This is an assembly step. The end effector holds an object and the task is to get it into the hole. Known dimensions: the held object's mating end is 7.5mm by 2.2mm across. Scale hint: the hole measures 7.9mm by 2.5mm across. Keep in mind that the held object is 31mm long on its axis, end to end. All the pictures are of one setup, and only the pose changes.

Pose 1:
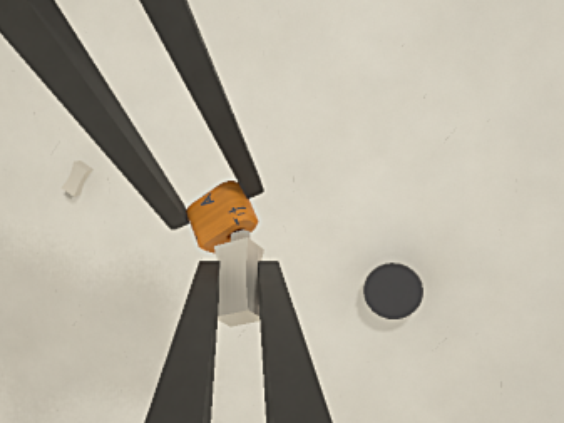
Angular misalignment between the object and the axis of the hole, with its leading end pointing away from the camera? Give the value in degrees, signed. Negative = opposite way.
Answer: 0
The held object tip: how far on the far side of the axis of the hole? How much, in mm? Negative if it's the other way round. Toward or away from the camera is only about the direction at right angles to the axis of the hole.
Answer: -1.1

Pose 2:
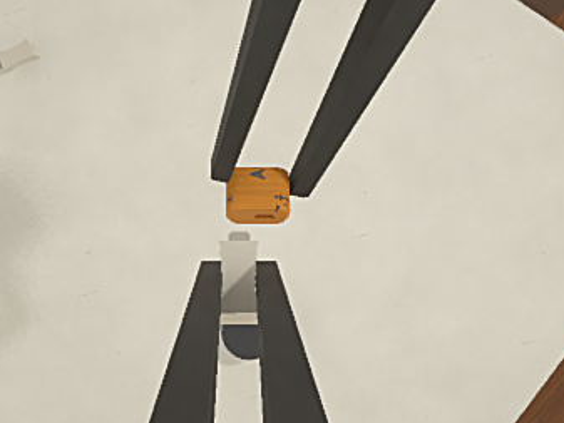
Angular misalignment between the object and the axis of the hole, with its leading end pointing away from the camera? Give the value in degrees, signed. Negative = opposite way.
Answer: 0
